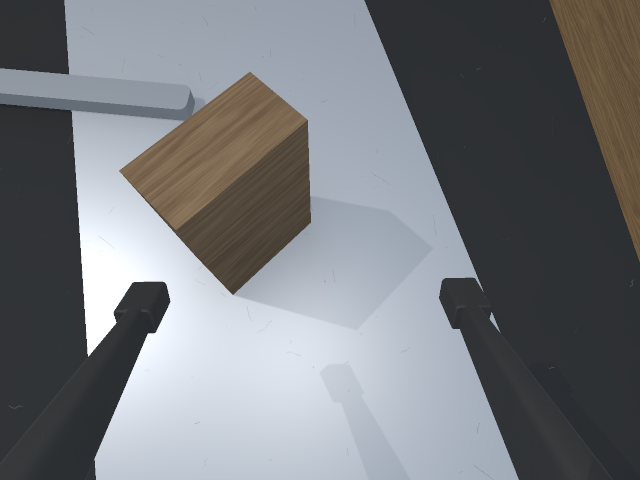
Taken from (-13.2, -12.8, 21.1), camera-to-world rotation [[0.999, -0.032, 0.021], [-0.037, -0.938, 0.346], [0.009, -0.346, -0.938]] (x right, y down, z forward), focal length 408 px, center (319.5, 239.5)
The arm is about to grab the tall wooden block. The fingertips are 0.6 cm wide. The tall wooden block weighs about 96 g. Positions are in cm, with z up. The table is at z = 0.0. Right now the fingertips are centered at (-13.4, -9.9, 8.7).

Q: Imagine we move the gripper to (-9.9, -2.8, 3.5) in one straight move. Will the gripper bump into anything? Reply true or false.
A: true

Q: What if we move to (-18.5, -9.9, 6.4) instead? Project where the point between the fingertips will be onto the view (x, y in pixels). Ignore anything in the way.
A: (166, 309)

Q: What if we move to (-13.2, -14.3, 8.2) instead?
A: (317, 444)
